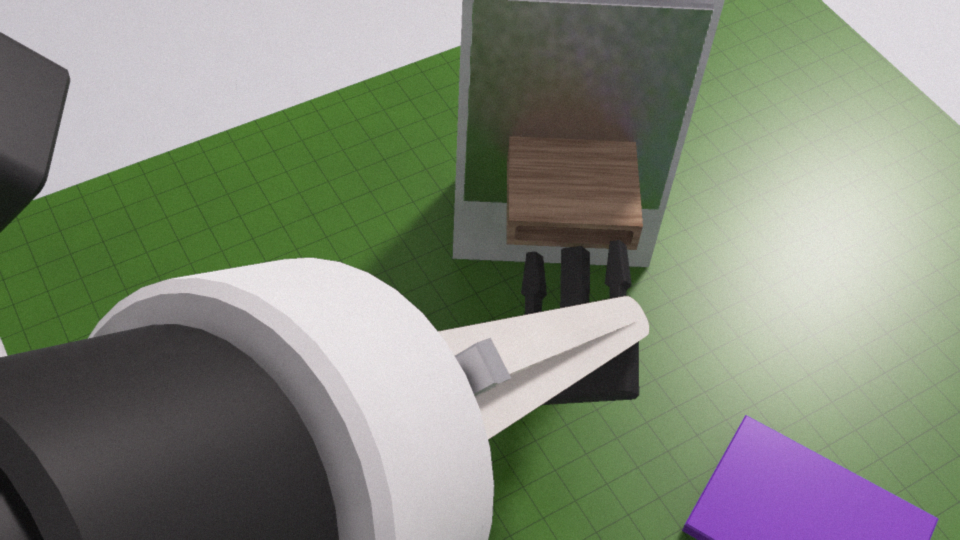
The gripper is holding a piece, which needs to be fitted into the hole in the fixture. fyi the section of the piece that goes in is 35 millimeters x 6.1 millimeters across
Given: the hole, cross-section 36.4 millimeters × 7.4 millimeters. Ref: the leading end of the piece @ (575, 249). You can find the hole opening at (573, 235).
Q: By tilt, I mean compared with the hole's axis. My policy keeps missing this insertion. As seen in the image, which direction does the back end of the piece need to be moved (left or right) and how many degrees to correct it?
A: Right, 3 degrees
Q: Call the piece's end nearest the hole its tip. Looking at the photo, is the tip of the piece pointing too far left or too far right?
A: It's pointing too far right.
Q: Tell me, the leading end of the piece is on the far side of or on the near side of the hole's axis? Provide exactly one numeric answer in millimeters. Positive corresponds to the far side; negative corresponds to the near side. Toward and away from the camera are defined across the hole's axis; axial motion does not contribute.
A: 2.5
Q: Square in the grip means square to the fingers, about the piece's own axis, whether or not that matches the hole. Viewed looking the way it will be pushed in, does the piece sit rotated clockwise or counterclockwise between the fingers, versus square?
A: clockwise
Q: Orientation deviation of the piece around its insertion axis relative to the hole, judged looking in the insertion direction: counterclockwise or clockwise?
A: counterclockwise
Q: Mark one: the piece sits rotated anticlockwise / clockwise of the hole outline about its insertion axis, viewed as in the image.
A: anticlockwise
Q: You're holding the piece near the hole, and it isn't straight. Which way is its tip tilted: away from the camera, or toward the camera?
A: toward
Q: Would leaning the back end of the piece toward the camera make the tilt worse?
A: No
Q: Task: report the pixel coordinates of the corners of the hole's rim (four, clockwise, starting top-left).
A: (515, 225), (634, 230), (630, 245), (514, 240)
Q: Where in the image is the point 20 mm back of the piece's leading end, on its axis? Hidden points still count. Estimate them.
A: (574, 311)
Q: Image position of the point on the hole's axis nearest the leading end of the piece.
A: (574, 244)
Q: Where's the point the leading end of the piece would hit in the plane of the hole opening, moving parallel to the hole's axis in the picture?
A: (575, 240)
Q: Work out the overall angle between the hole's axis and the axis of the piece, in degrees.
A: 19
